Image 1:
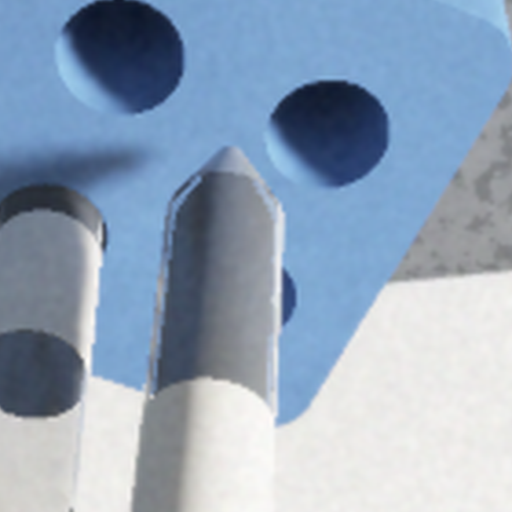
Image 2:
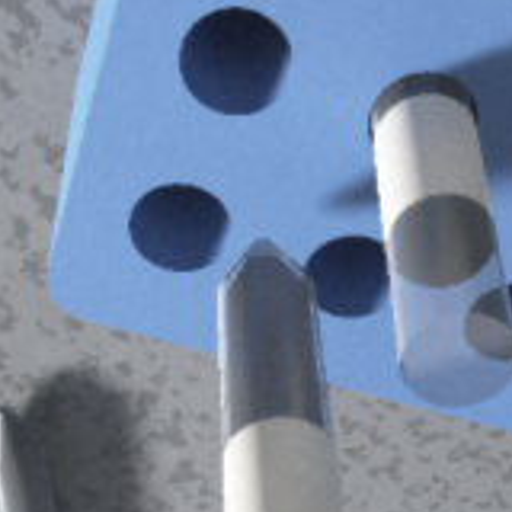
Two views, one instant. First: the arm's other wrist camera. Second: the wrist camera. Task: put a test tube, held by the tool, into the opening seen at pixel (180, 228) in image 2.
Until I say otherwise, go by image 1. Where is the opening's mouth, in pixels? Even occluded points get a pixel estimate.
(327, 135)
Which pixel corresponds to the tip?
(229, 157)
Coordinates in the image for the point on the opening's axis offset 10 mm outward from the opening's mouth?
(332, 205)
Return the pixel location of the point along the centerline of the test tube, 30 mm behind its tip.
(209, 407)
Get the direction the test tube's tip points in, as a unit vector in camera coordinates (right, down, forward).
[0.07, -0.78, 0.62]
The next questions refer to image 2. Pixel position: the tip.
(262, 247)
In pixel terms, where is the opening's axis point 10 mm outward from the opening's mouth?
(177, 288)
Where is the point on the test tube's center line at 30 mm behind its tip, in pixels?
(279, 444)
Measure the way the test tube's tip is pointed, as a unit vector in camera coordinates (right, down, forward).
[-0.07, -0.74, 0.67]
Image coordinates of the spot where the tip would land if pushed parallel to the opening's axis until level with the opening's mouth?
(262, 226)
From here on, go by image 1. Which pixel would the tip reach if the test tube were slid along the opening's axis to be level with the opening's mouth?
(229, 132)
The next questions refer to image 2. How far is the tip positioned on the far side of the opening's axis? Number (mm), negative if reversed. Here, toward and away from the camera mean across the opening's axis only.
-0.7
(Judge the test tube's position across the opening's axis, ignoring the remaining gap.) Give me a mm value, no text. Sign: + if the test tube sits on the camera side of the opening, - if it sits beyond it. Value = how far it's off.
0.7
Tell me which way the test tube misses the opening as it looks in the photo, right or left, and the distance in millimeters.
Right, 8.3 millimeters
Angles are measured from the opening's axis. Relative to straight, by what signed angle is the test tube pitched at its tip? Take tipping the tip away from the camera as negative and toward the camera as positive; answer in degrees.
-2°
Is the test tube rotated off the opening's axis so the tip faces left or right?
Left
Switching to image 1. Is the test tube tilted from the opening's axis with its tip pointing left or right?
Right
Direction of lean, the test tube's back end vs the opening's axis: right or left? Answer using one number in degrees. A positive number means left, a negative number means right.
3
